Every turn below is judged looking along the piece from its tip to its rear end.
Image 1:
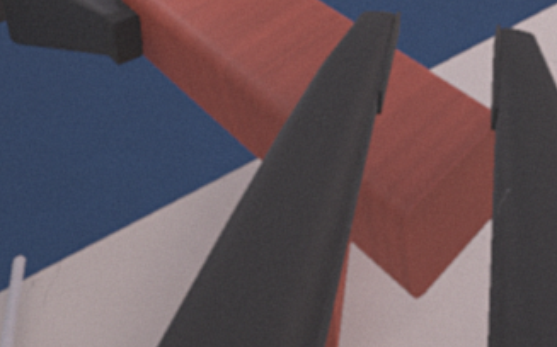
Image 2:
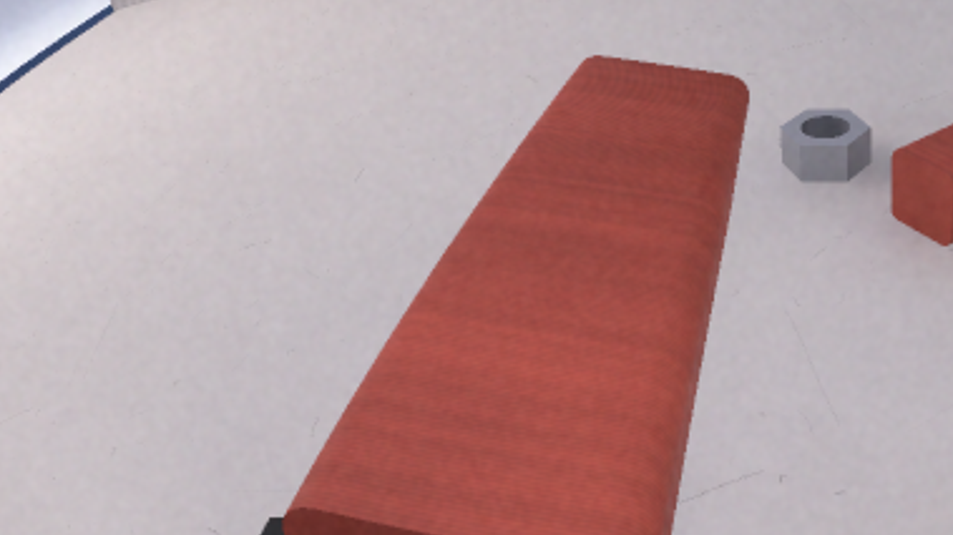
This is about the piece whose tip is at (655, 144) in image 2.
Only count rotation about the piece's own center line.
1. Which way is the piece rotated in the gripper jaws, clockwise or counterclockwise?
Counterclockwise
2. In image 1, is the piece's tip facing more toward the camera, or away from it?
Toward
